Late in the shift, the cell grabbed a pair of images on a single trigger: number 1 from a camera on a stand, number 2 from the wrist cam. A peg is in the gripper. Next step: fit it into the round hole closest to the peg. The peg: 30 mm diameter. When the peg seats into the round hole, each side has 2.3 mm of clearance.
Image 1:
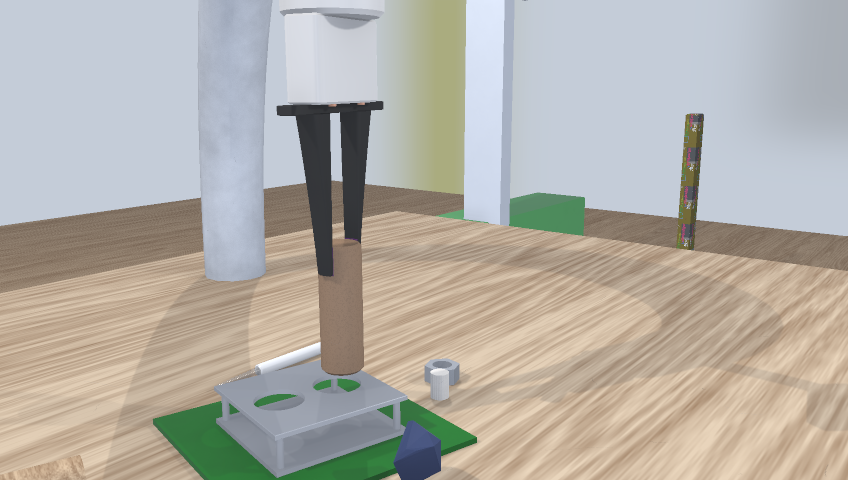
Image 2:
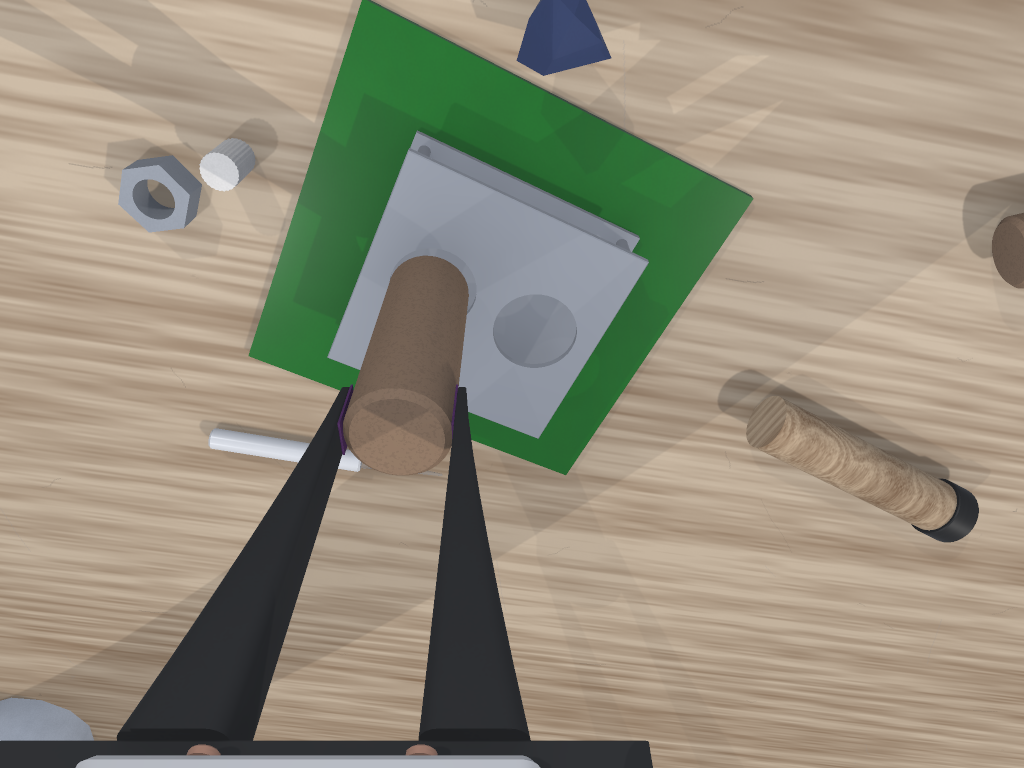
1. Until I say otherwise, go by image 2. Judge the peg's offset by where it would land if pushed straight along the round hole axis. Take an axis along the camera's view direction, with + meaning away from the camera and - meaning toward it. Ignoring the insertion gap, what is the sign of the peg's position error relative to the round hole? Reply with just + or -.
-
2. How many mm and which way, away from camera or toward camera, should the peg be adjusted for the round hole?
5.2 mm away from the camera.
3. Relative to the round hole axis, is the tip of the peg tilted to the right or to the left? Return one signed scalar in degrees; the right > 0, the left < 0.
0
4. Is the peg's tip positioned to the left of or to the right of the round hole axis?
left
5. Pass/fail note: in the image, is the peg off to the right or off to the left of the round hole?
Off to the left
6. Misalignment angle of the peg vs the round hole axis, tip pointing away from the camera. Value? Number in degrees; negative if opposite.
0
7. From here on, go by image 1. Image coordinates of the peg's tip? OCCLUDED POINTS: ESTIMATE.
[342, 368]
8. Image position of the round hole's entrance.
[336, 383]
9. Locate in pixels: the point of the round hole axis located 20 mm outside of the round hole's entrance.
[336, 357]
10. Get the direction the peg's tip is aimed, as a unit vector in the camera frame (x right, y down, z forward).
[0.00, 0.98, 0.21]
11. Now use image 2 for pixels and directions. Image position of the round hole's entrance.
[433, 289]
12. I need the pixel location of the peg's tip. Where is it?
[429, 290]
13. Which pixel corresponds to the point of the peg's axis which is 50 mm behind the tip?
[414, 359]
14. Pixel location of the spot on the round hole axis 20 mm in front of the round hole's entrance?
[427, 312]
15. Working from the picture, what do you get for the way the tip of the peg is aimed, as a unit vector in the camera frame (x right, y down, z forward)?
[0.00, -0.55, 0.83]
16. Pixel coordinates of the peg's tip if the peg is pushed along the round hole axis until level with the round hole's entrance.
[432, 276]
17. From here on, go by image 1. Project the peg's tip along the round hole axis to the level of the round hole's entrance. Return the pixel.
[343, 385]
